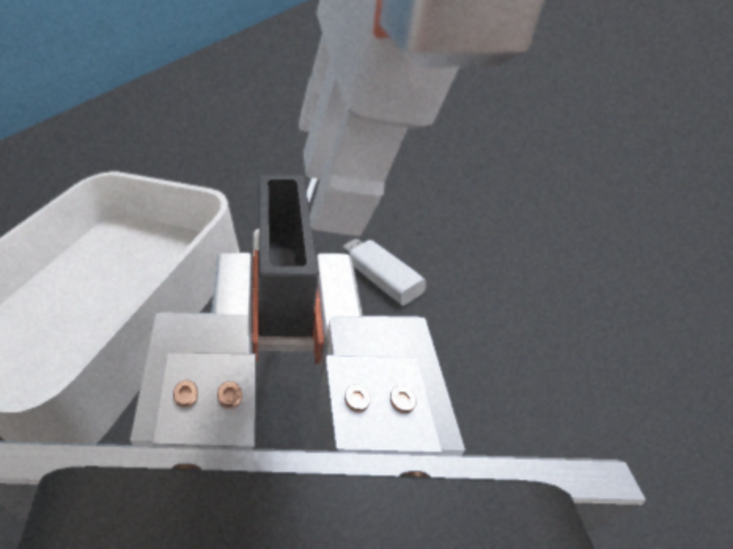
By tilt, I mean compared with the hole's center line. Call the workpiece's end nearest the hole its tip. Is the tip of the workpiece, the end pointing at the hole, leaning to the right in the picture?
No
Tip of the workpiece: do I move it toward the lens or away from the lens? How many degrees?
Toward the lens, 3°
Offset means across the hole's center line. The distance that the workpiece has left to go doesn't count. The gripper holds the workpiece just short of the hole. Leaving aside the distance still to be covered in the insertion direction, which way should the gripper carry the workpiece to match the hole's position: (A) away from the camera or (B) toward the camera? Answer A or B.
A
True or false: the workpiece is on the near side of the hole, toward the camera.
True
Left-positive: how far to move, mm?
7 mm
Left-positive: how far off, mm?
-7 mm
